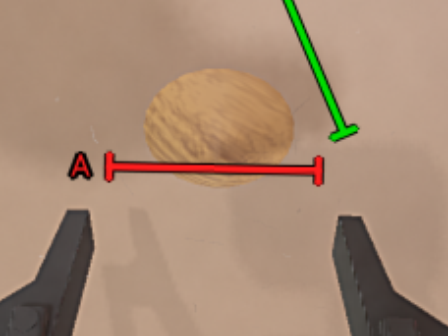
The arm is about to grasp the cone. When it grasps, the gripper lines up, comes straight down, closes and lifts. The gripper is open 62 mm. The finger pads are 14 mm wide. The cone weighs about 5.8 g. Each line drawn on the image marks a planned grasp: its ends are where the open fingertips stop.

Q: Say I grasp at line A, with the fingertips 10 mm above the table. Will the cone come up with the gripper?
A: No.
